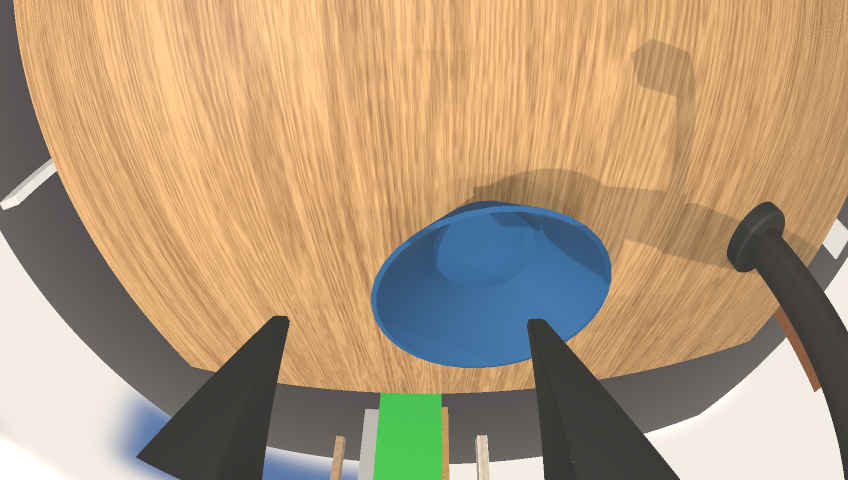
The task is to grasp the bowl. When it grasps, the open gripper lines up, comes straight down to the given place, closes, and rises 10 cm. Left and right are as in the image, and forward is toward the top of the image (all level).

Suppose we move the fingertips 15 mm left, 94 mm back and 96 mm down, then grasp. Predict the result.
It swings in the fingers, since they grip too far from its center of mass.

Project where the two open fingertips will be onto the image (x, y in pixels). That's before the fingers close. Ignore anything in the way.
(341, 293) and (454, 294)

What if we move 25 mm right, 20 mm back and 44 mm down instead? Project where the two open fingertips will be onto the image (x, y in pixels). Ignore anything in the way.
(374, 275) and (547, 273)

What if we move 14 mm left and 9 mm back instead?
(264, 328) and (486, 336)

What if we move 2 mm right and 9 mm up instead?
(286, 338) and (537, 341)

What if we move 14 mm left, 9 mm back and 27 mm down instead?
(284, 282) and (479, 284)
